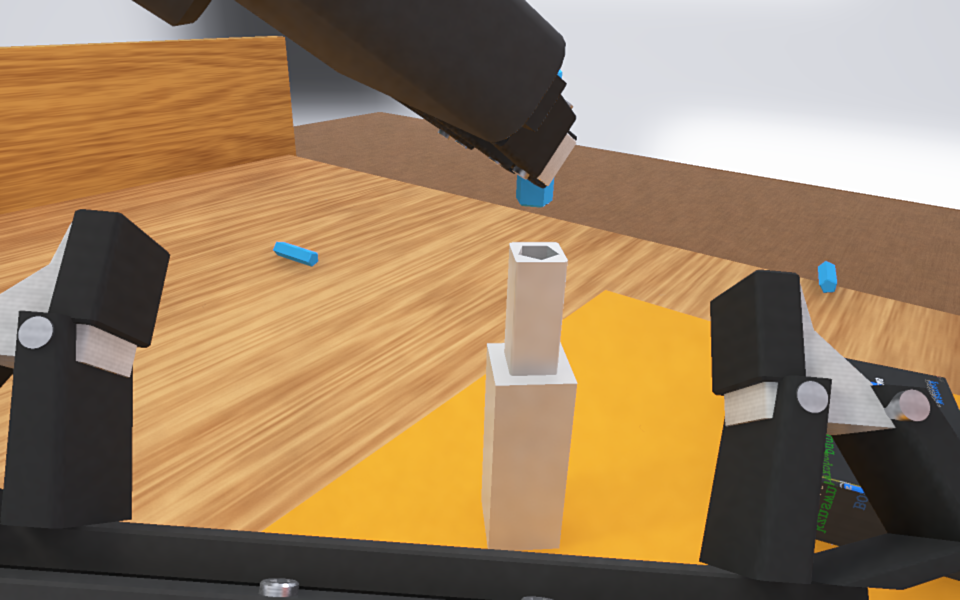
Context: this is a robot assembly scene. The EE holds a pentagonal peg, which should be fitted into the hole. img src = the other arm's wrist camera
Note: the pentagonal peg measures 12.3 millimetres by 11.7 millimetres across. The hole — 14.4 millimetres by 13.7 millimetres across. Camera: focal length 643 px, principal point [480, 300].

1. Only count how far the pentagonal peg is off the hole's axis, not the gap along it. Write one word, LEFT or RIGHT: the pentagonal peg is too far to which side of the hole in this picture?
LEFT

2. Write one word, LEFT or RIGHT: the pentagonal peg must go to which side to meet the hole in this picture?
RIGHT

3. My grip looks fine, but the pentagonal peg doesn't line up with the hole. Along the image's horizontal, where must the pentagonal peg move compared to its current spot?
To the right of it.
